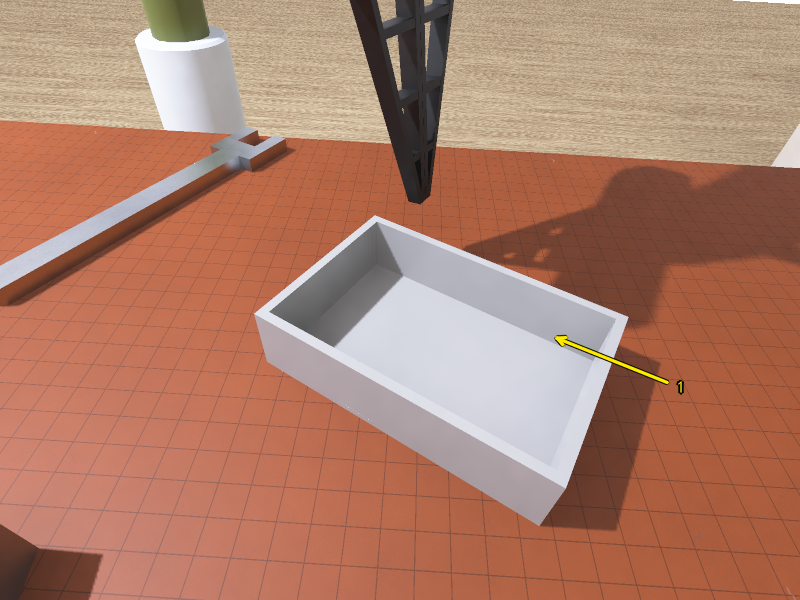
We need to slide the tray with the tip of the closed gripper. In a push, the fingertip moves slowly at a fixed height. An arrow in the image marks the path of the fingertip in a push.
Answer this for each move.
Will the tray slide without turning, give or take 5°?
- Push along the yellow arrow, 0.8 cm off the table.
No
